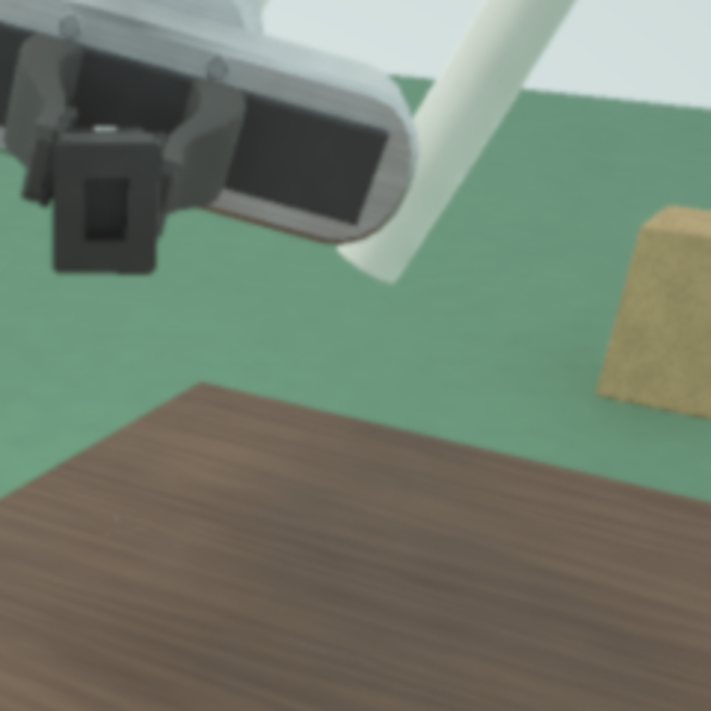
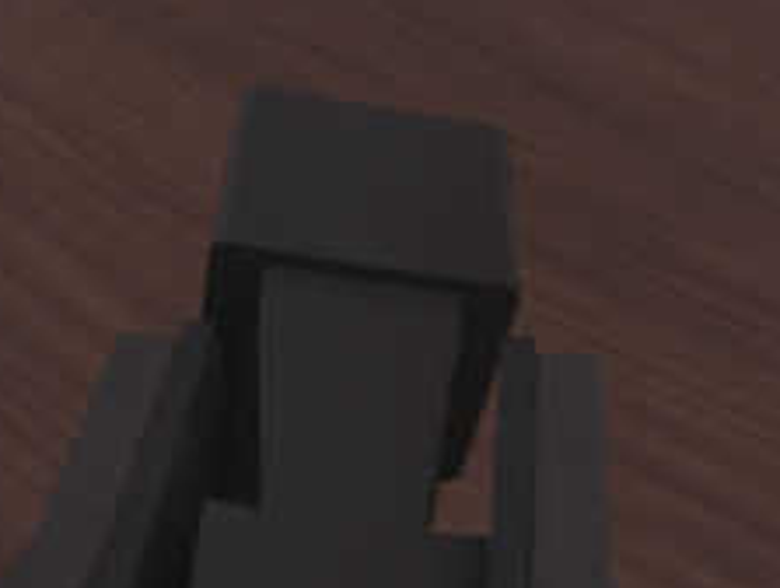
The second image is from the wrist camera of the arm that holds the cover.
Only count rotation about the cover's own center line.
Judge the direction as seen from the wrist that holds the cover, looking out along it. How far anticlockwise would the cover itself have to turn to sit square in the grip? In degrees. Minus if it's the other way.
13
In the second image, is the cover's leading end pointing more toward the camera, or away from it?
away
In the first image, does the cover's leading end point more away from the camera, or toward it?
toward
